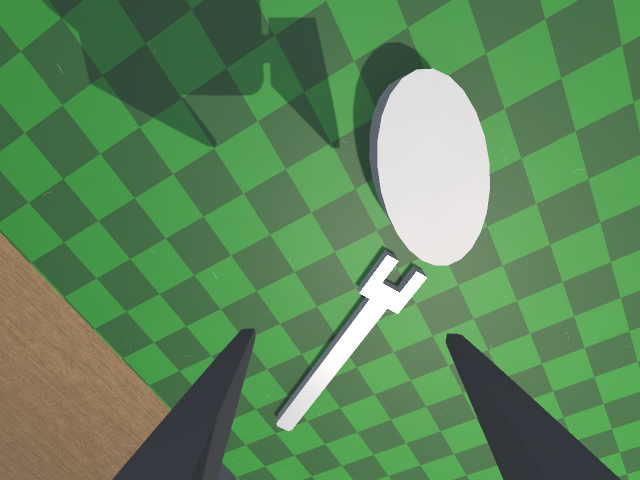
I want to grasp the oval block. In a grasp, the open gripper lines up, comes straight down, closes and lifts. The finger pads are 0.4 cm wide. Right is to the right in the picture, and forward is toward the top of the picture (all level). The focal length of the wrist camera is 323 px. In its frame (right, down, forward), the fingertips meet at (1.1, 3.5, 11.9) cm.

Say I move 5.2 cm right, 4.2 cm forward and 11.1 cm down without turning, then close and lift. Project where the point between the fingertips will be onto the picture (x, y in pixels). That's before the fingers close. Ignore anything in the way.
(423, 171)

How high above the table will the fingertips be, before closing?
2.1 cm

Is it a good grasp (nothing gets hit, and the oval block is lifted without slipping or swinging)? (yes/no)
yes
